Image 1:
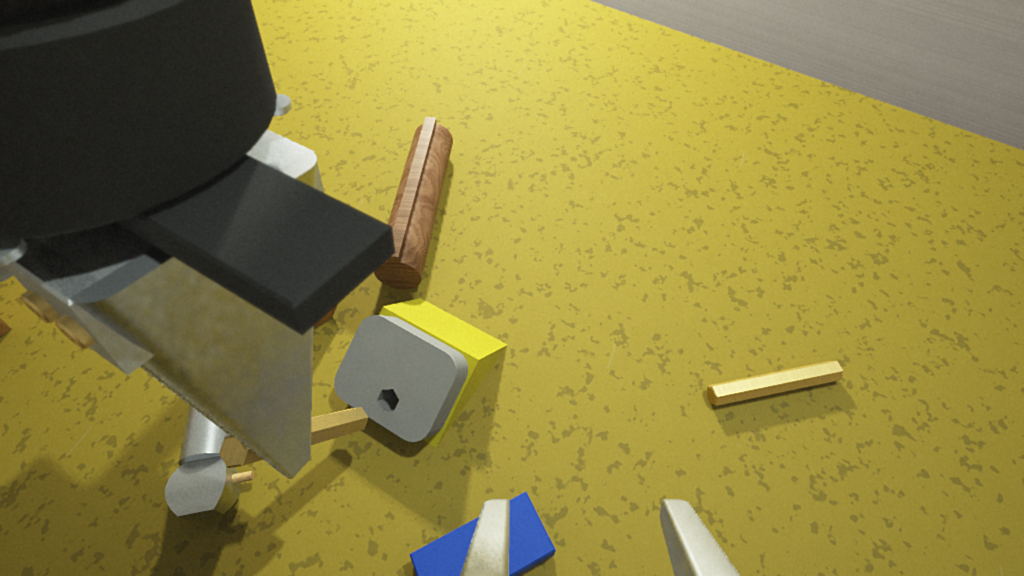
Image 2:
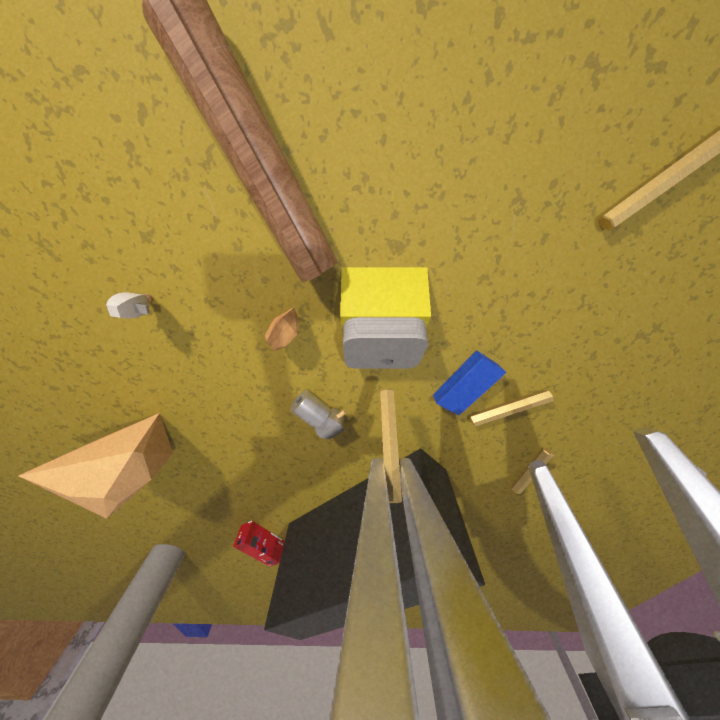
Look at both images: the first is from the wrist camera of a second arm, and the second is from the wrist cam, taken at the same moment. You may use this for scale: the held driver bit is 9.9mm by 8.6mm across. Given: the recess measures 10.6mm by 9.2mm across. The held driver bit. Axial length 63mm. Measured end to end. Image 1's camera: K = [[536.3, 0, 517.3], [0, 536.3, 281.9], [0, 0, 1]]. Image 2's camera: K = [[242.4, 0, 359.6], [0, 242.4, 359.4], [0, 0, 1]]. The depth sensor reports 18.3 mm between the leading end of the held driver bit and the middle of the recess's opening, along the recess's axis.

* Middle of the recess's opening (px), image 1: [387, 400]
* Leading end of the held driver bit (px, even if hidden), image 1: [358, 418]
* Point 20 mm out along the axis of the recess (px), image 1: [361, 405]
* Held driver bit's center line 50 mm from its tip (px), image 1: [265, 442]
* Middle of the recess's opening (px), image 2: [386, 362]
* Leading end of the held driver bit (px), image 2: [387, 391]
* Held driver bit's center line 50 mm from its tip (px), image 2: [392, 476]
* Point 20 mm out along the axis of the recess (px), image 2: [387, 390]
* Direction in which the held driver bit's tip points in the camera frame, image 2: [-0.01, -0.89, 0.45]
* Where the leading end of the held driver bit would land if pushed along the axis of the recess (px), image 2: [385, 365]
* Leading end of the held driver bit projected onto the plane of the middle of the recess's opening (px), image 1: [382, 413]

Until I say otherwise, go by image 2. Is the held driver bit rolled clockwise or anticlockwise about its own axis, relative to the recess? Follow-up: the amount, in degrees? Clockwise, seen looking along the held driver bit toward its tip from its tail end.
Anticlockwise, 7°

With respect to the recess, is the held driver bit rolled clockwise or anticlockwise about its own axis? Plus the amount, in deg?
Anticlockwise, 7°

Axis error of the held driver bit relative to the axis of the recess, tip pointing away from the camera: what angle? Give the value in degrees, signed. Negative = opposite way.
-1

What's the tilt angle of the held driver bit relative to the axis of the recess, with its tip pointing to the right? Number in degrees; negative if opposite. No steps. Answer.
0

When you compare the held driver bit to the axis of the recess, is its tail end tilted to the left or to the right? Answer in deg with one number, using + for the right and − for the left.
0

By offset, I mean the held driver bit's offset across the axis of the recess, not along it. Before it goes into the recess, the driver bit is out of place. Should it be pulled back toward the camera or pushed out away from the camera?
Pulled back

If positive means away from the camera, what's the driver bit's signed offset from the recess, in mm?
+5.8 mm
